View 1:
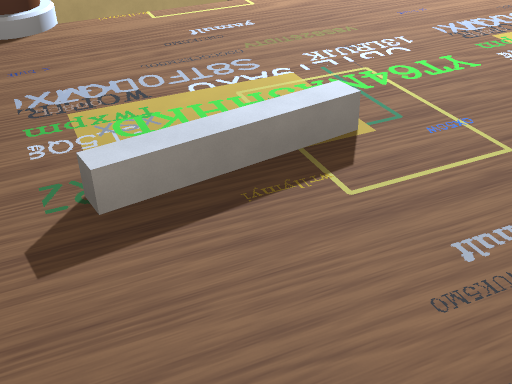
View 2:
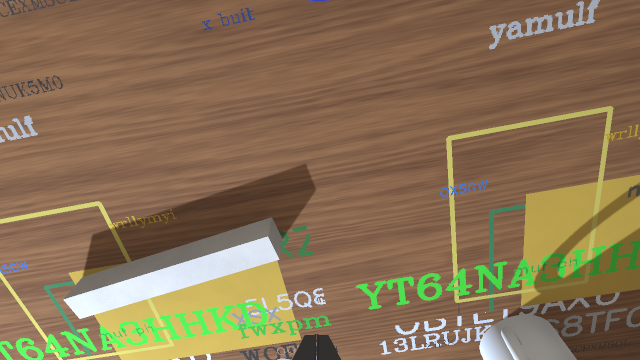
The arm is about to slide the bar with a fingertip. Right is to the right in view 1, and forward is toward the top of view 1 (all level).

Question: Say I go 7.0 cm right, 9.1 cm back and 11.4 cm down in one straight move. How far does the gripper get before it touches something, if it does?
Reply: All the way
